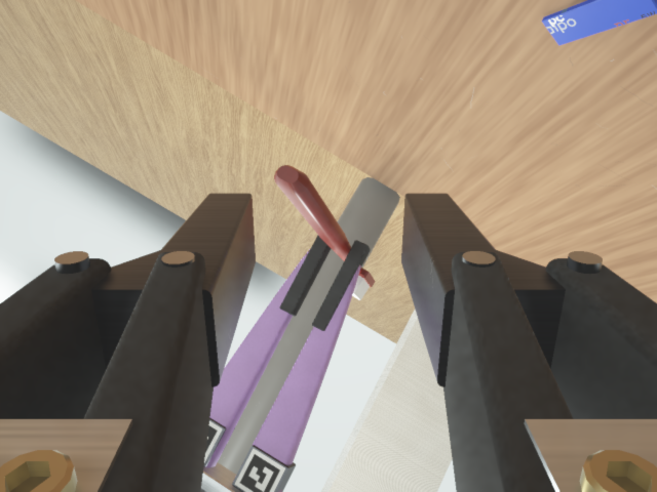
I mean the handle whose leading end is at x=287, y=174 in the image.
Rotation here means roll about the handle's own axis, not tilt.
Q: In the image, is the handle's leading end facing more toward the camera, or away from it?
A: toward
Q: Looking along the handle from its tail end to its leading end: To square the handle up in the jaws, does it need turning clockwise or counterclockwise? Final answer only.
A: clockwise
